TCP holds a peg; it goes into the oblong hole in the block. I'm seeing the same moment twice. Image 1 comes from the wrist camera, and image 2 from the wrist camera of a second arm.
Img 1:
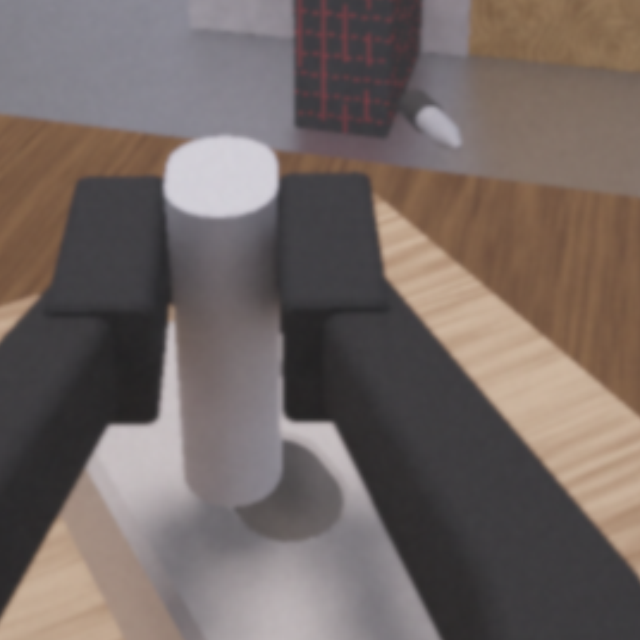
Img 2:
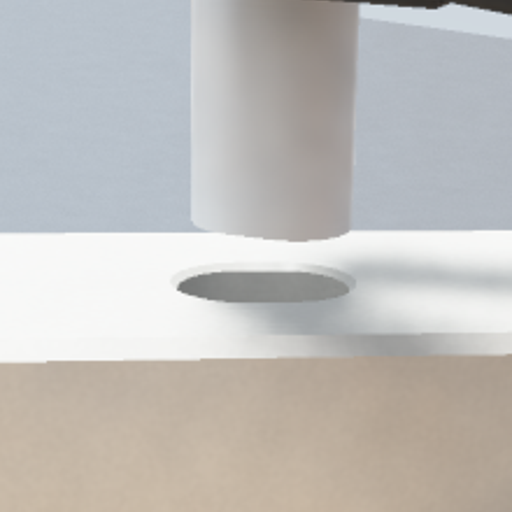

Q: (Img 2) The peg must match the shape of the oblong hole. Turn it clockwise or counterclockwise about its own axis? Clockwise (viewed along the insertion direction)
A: Counterclockwise
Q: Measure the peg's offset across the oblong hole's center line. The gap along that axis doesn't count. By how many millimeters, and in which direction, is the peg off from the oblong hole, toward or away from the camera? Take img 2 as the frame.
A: 6.5 mm toward the camera
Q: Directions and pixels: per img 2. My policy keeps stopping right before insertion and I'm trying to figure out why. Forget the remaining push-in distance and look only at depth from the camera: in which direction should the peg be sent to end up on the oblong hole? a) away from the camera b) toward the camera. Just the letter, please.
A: a
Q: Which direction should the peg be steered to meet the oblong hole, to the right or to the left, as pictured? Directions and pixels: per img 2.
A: It should be steered to the left.
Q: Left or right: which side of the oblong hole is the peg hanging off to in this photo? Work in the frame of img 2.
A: right
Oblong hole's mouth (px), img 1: (280, 483)
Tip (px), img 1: (232, 455)
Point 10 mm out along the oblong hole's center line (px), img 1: (279, 422)
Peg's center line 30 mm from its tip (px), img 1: (224, 250)
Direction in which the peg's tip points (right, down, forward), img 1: [0.03, 0.90, 0.44]
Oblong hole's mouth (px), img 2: (263, 281)
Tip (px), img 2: (271, 223)
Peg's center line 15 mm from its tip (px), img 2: (274, 68)
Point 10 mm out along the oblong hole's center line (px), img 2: (265, 185)
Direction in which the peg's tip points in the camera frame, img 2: [-0.03, 0.92, 0.38]
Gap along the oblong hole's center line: 0.0077 m
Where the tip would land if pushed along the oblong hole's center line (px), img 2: (270, 299)
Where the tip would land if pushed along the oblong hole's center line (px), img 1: (234, 502)
